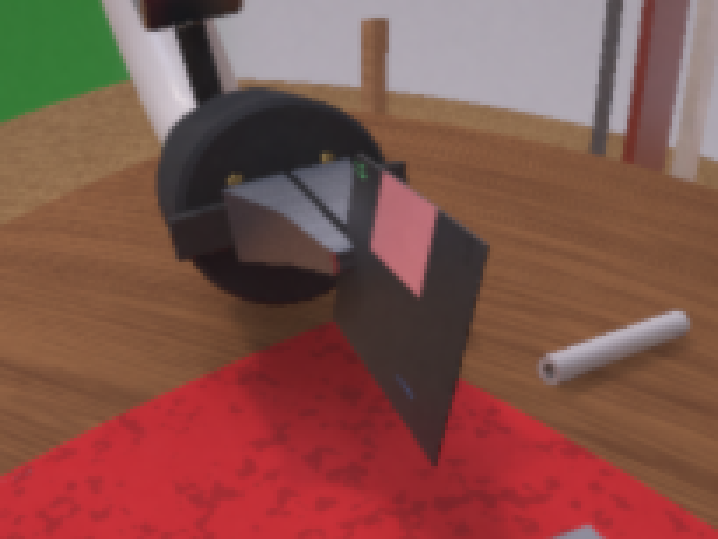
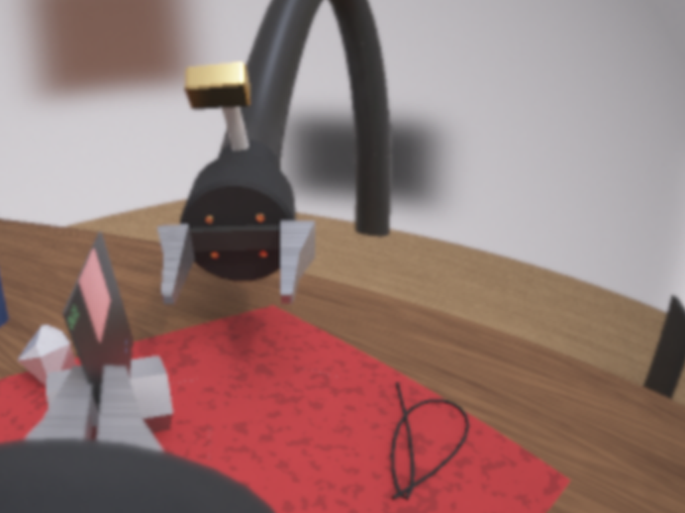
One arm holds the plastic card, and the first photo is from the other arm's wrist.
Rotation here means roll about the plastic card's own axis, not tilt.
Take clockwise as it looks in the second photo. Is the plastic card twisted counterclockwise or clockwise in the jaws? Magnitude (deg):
17° counterclockwise
